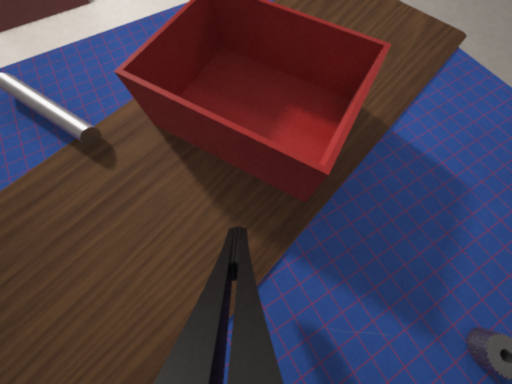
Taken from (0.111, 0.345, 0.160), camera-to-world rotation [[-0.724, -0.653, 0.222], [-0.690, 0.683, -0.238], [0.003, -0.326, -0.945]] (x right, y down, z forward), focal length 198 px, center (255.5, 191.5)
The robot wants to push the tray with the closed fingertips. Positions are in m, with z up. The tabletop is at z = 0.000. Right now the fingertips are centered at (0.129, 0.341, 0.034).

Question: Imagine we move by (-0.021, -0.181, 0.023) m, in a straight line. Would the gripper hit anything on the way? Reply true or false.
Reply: true

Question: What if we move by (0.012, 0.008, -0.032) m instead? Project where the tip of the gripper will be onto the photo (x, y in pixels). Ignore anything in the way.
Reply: (223, 236)
